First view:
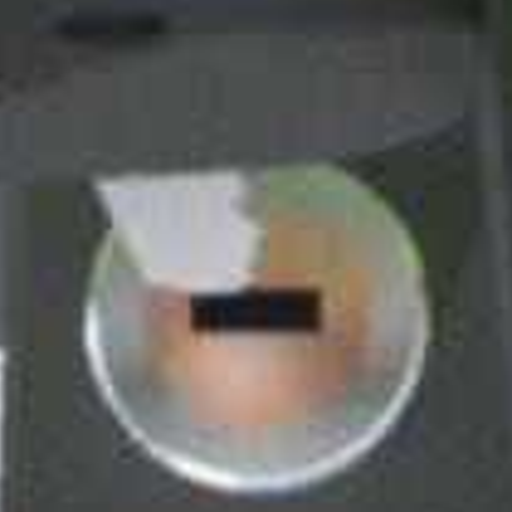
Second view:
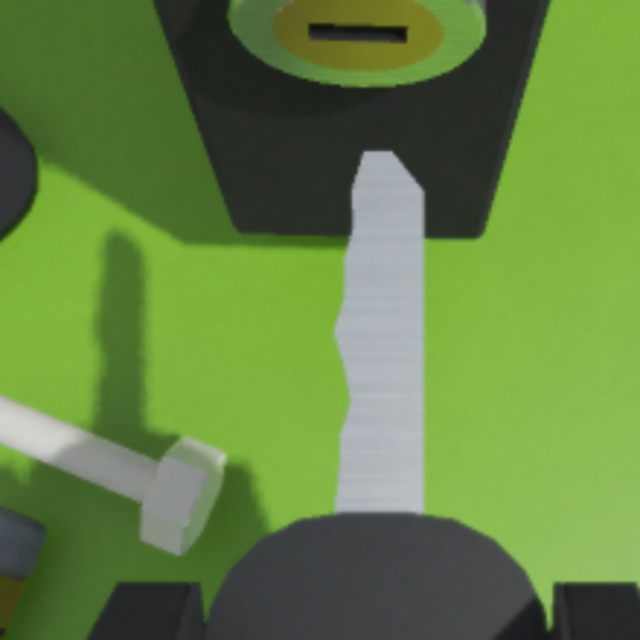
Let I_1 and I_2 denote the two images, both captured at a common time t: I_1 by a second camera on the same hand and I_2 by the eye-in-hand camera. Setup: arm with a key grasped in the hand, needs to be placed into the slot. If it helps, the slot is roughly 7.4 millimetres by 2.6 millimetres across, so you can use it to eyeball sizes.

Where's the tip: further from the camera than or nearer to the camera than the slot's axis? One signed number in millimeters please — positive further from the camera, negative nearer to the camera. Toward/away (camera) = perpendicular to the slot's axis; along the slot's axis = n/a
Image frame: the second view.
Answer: 0.4

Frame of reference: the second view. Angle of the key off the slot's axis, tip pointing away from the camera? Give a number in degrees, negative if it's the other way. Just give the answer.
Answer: -1

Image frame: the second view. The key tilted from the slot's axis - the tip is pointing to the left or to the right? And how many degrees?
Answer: 1° left
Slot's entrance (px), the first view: (256,311)
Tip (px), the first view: (216,272)
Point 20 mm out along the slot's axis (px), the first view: (236,238)
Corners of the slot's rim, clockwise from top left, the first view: (191,287), (322,287), (322,334), (190,334)
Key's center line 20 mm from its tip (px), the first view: (183,180)
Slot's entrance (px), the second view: (358,32)
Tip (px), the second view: (378,156)
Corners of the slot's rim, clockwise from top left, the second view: (307,22), (408,26), (407,42), (309,39)
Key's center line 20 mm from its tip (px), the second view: (378,423)
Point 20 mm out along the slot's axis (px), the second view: (354,298)
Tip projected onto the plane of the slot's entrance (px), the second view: (380,36)
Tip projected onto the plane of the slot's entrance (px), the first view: (227,303)

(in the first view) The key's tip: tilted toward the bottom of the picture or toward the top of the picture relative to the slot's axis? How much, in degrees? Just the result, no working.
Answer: 1° down

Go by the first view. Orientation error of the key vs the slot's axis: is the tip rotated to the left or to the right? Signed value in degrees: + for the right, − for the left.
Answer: 1

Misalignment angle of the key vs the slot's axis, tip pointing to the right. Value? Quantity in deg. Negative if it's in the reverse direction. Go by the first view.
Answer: 1

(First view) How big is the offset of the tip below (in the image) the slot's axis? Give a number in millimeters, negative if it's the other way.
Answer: -0.5

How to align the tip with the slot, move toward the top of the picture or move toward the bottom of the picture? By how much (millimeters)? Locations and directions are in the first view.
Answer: 0.5 mm down
